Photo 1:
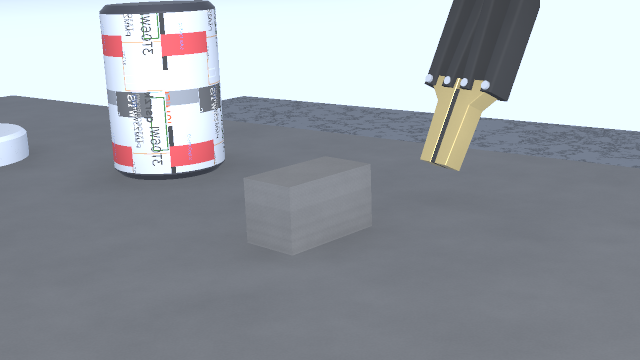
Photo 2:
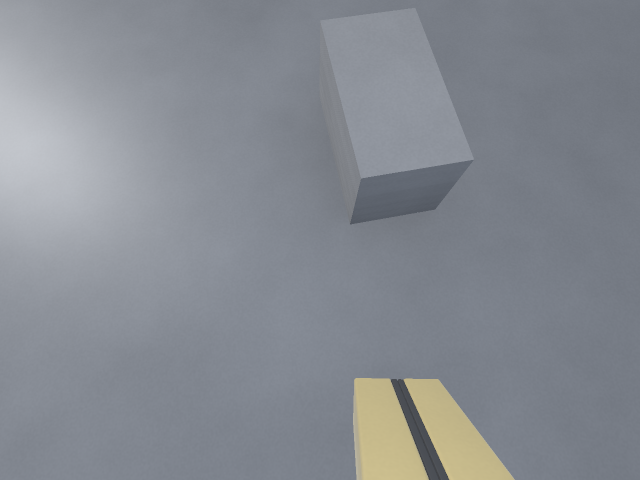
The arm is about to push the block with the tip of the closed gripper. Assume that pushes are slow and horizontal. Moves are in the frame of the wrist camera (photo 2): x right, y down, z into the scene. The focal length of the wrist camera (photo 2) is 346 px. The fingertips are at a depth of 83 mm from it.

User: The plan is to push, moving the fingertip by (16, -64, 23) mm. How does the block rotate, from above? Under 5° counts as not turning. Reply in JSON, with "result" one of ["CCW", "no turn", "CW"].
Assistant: {"result": "CCW"}

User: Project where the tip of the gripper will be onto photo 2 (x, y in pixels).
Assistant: (433, 155)

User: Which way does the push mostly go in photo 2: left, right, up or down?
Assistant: up
